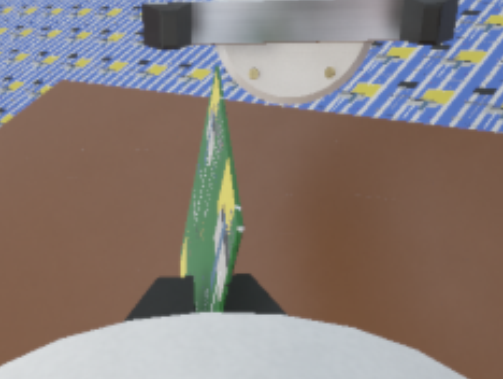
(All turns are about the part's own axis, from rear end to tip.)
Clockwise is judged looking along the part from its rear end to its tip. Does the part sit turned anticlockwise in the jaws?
no
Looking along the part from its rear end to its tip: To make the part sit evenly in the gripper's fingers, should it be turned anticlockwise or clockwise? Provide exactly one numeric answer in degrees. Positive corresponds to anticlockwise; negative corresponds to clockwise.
12
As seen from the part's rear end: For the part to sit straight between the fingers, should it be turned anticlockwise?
yes
